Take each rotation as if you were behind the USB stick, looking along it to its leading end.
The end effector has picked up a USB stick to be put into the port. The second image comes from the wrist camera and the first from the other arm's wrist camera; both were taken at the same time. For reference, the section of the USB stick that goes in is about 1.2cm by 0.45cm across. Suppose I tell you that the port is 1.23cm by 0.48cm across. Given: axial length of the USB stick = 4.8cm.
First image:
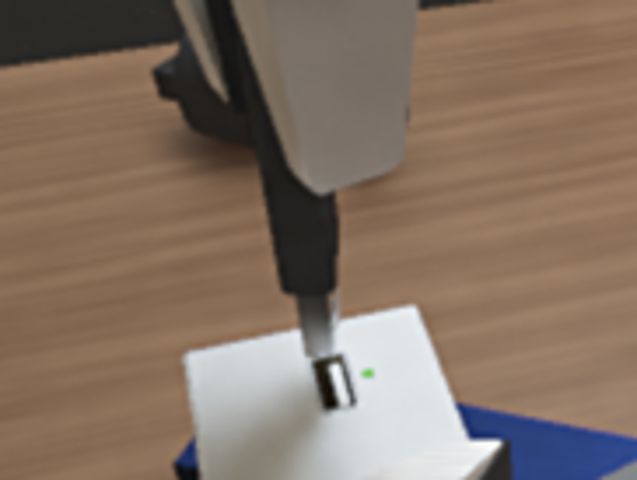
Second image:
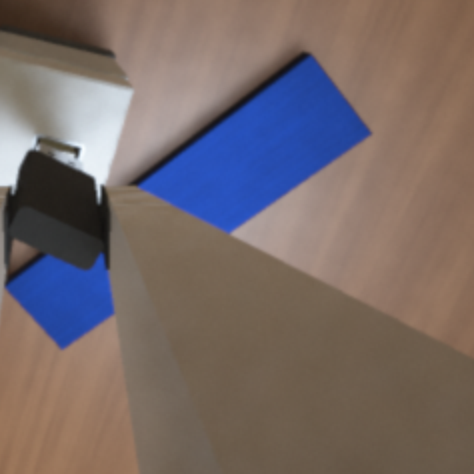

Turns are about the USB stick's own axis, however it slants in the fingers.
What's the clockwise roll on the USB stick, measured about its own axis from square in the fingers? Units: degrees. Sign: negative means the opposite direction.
26
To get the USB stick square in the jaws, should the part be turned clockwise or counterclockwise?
Counterclockwise
